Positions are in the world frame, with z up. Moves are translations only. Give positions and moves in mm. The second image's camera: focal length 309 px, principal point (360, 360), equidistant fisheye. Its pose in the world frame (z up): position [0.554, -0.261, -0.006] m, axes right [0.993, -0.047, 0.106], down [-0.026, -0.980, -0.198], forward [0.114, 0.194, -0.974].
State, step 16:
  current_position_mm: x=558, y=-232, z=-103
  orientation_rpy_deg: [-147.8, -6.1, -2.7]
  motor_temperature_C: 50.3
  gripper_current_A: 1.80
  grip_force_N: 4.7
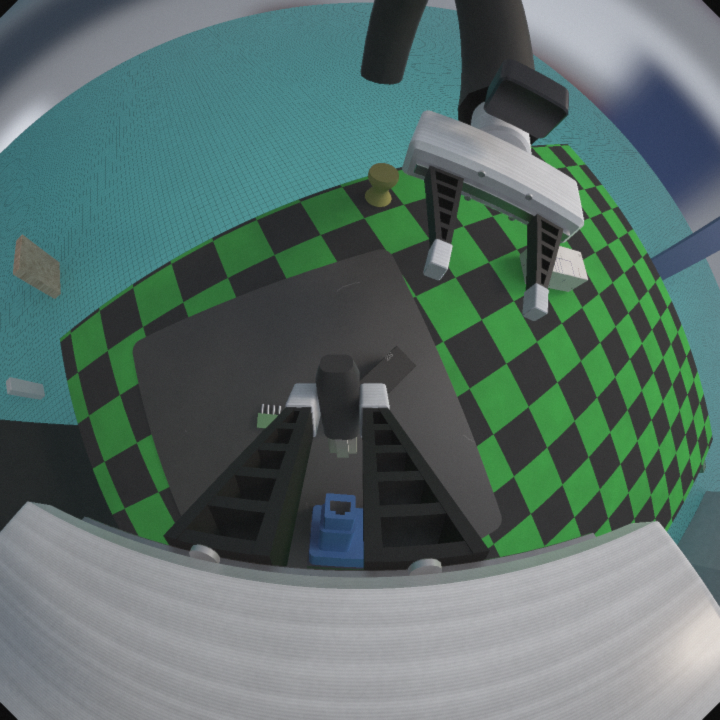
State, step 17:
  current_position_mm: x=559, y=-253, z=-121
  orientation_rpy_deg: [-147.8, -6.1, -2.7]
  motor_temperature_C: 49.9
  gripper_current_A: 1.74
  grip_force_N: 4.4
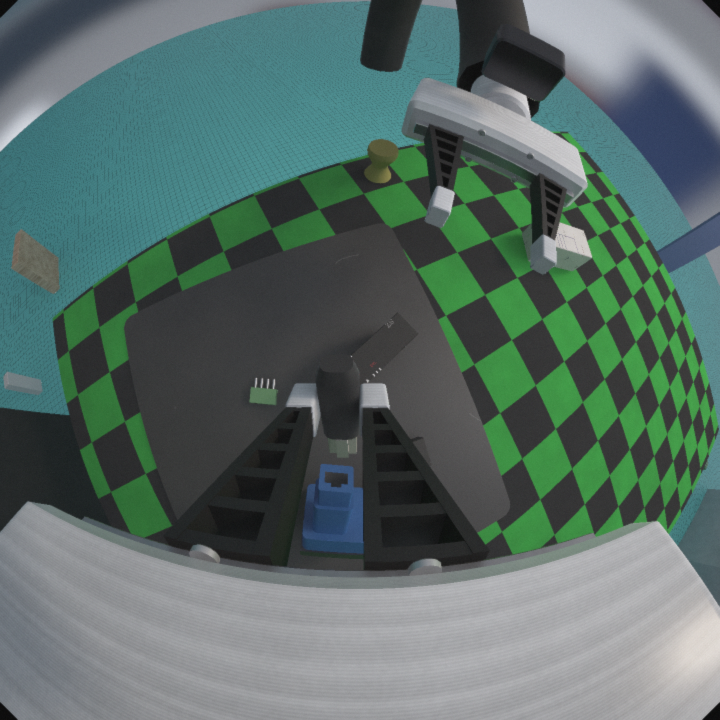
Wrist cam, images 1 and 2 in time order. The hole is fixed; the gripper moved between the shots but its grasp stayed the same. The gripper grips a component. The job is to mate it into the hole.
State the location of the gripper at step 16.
x=558, y=-232, z=-103
